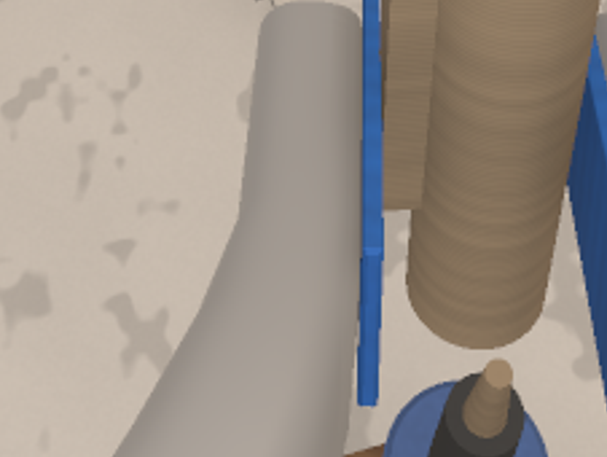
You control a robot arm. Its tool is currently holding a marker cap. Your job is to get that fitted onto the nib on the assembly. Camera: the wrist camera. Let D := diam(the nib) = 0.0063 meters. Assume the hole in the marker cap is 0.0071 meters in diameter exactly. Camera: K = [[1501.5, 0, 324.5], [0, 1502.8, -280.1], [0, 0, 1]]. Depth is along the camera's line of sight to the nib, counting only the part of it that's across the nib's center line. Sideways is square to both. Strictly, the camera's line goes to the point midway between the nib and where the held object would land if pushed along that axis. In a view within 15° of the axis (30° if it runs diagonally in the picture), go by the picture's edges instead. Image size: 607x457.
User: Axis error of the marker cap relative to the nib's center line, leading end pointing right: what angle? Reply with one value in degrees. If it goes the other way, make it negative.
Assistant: +4
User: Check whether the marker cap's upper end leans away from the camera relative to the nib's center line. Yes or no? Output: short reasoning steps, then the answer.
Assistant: Leading end at (475, 285)
20 mm back along its center line: (500, 91)
If it were straight, that would be at (510, 153)
The difference has a component of 58.4 px away from the camera
At about 16.75 px/mm, that's 58.4 / 16.75 = 3.5 mm
Its upper end leans asin(3.5 / 20) = 10° that way, so its leading end points towards the camera
Answer: yes
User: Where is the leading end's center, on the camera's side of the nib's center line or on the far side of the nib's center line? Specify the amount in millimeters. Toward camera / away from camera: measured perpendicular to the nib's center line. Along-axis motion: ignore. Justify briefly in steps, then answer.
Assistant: Leading end at (475, 285), nib at (498, 373)
Gap along the axis ≈ 6.4 mm
Pushed straight on, it lands at (466, 319)
Its miss has a component of 38.0 px away from the camera
Scale that way ≈ 15.11 px/mm
Offset = 38.0 / 15.11 = 2.5 mm
Answer: far side, 2.5 mm
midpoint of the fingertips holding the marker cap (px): (469, 55)
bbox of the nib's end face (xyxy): [484, 358, 513, 387]
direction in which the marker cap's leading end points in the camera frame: [-0.01, 0.78, 0.63]
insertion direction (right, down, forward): [-0.02, 0.64, 0.77]
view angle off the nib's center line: 18°
